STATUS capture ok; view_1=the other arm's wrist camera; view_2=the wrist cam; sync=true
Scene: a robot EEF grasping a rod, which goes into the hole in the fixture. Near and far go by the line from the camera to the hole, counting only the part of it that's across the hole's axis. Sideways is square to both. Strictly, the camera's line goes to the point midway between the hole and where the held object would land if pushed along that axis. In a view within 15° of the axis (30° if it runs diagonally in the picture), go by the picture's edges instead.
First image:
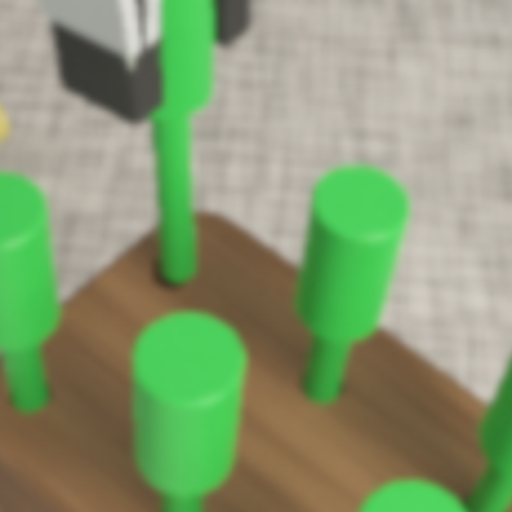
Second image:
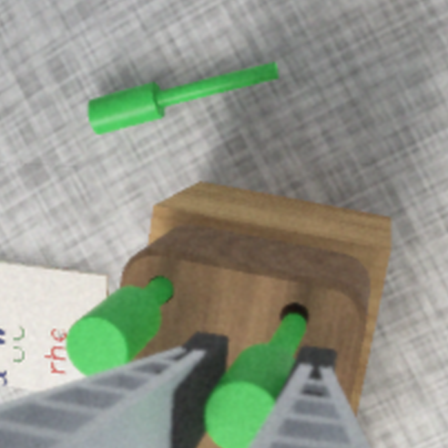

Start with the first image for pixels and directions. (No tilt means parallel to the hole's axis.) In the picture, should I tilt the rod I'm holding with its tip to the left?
Yes

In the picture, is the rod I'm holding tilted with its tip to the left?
No

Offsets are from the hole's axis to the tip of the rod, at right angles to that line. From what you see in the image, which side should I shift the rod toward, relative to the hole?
The left
